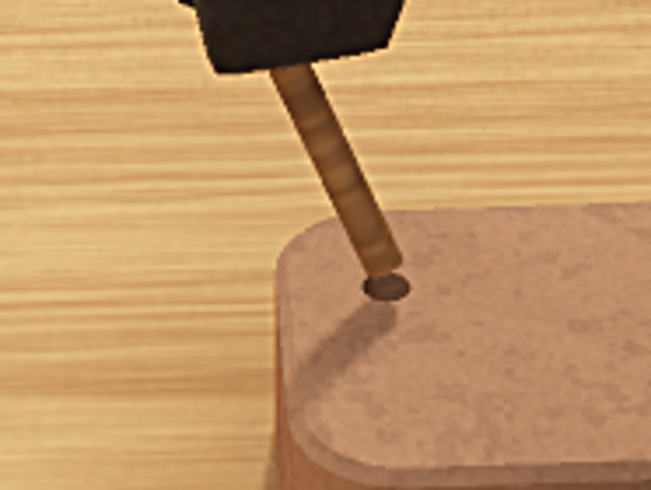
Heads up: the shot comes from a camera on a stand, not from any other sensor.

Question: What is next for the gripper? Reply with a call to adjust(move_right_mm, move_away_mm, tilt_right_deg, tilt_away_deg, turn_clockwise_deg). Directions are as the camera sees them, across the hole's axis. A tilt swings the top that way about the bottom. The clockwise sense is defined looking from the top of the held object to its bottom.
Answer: adjust(0.2, 0.8, 26, -12, 0)
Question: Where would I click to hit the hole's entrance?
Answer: (386, 286)
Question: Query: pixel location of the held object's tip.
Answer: (385, 266)
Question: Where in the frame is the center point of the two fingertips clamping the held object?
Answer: (277, 26)
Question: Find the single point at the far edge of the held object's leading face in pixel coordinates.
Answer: (387, 257)
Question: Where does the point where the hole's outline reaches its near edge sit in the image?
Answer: (385, 301)
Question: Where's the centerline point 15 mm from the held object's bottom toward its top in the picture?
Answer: (325, 141)
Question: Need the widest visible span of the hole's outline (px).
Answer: 49
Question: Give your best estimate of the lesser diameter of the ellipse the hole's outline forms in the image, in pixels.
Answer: 30
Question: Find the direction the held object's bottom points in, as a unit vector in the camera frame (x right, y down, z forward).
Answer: [0.44, 0.82, 0.37]
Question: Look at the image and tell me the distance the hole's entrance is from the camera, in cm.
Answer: 21.9 cm
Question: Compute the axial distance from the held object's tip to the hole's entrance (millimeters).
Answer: 3.2
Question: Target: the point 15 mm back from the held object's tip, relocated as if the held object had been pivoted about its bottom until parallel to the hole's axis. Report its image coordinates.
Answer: (390, 144)
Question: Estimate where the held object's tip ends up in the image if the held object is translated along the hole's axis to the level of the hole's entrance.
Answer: (383, 291)
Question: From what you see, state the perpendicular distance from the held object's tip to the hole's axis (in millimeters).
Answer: 0.8
